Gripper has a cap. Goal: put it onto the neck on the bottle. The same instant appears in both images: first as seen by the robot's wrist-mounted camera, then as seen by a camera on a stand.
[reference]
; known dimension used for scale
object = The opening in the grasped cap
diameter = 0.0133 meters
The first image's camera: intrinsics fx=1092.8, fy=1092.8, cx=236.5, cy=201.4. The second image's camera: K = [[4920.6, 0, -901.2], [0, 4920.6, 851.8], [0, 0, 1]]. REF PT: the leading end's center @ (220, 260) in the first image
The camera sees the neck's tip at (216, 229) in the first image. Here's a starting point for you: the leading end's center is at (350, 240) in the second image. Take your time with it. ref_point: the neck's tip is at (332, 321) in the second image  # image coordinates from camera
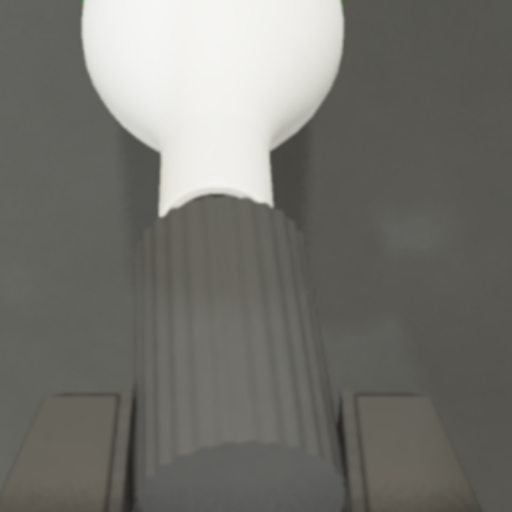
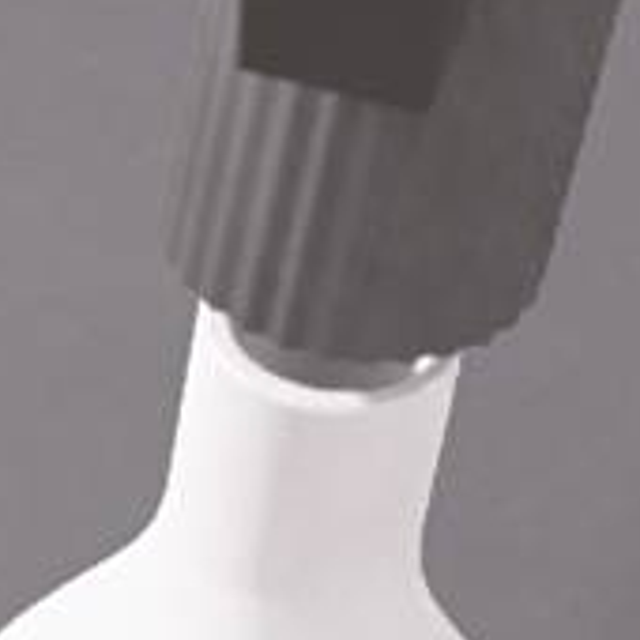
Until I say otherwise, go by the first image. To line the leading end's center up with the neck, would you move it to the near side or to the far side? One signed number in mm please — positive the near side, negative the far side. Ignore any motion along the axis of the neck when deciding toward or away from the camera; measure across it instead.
0.0
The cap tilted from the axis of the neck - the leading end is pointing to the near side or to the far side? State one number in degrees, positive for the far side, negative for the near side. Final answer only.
-1
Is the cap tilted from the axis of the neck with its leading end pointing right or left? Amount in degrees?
2 deg left
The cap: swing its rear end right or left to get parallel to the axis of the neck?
left
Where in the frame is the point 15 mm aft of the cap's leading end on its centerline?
(230, 374)
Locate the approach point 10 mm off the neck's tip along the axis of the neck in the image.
(217, 296)
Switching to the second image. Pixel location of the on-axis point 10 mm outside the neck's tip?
(365, 157)
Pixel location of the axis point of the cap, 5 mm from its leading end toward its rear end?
(370, 154)
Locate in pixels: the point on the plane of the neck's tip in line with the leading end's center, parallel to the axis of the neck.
(334, 316)
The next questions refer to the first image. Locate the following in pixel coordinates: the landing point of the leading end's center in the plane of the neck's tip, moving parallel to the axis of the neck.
(220, 229)
